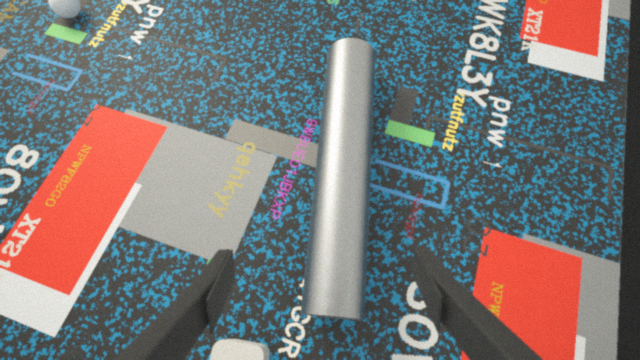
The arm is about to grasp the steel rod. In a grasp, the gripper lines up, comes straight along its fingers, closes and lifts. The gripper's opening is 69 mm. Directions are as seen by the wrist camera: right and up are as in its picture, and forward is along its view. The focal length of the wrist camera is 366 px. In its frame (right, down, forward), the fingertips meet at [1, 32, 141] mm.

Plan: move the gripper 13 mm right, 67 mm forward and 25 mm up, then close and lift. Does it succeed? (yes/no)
no

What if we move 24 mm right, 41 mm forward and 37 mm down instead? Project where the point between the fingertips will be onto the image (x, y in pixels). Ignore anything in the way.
[370, 318]

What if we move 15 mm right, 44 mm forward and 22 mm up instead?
[352, 199]

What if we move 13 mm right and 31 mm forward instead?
[349, 247]
